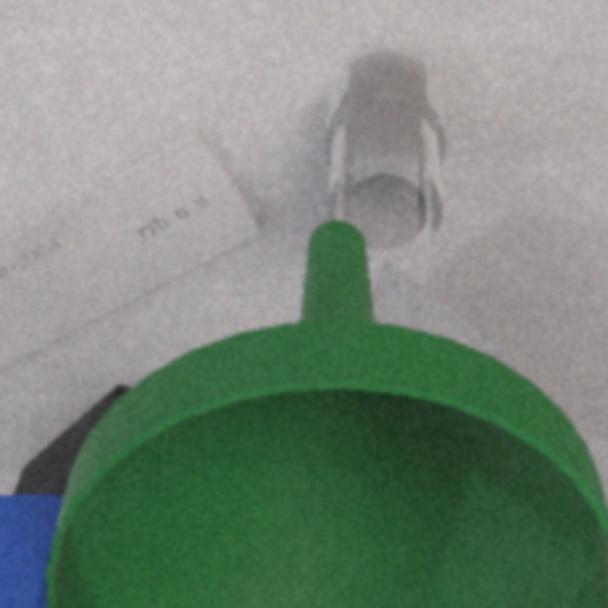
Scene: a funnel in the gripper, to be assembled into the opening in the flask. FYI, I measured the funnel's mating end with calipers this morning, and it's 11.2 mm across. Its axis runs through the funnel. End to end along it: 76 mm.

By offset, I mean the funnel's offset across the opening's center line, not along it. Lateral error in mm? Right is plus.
-7.2 mm
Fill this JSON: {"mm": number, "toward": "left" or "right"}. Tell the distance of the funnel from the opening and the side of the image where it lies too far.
{"mm": 7.2, "toward": "left"}
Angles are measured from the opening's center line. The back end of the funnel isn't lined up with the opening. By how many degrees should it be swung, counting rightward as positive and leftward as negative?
-2°
